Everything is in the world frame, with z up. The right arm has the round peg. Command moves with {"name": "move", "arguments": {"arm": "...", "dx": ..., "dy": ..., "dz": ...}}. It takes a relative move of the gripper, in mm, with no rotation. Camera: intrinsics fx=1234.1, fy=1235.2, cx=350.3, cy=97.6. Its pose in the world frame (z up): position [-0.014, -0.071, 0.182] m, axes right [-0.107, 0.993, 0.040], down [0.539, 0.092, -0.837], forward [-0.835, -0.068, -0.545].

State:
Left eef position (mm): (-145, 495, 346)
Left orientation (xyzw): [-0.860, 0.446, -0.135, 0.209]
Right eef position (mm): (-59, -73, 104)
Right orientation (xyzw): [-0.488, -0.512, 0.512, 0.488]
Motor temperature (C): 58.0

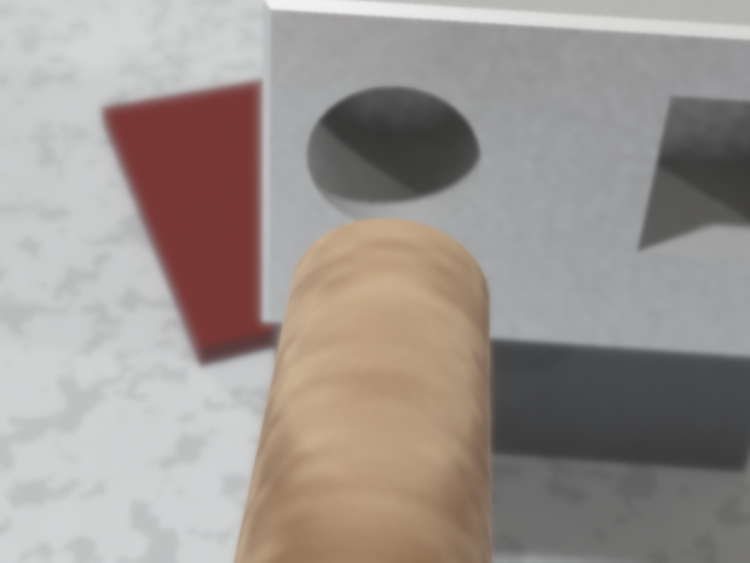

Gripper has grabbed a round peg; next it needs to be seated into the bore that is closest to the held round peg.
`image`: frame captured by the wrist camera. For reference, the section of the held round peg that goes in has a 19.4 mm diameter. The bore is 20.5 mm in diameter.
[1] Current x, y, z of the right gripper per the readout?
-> (-59, -73, 104)
